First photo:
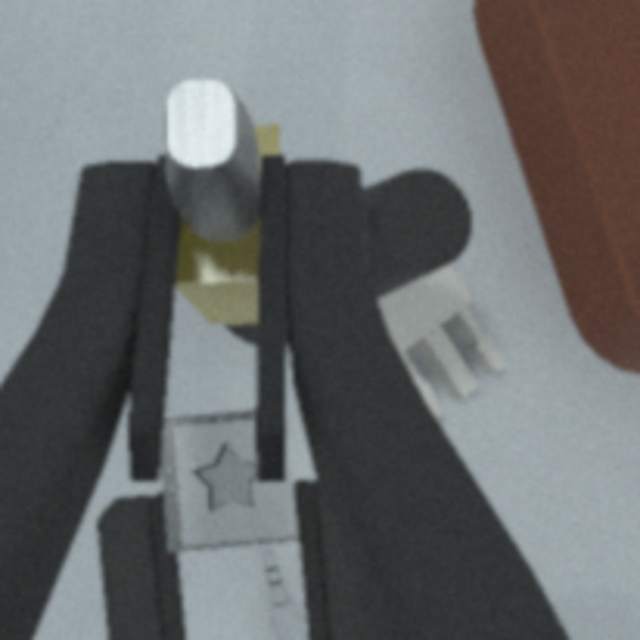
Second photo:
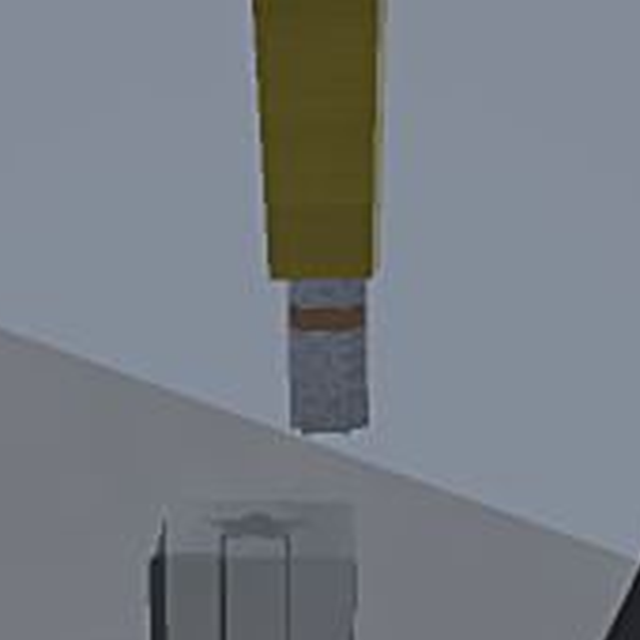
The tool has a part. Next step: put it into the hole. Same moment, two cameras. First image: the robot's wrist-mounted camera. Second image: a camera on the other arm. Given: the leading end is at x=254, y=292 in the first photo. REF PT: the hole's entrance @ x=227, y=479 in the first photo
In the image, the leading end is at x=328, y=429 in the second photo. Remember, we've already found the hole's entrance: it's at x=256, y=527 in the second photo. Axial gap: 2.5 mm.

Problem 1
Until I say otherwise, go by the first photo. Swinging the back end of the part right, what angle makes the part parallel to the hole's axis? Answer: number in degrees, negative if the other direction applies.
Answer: 2
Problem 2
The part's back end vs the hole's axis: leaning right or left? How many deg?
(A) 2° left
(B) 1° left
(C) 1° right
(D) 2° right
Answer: A
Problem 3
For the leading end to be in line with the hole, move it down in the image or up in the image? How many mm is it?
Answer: Down, 20.9 mm
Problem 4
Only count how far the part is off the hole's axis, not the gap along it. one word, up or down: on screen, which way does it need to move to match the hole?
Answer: down
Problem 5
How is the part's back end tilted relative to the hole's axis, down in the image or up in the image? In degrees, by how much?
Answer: Up, 5°
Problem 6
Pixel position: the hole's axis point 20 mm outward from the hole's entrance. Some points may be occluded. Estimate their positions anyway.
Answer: x=219, y=477
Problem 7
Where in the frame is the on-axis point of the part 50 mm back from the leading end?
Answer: x=219, y=182
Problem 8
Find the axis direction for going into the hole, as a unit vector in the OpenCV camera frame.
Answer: [0.03, 0.20, 0.98]
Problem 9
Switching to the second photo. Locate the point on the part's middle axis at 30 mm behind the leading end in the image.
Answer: x=322, y=52
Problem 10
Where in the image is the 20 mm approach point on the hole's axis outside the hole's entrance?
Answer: x=256, y=256
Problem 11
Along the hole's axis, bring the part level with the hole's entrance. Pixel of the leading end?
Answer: x=327, y=458
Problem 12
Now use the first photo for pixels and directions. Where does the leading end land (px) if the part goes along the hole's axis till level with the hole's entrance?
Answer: x=255, y=295
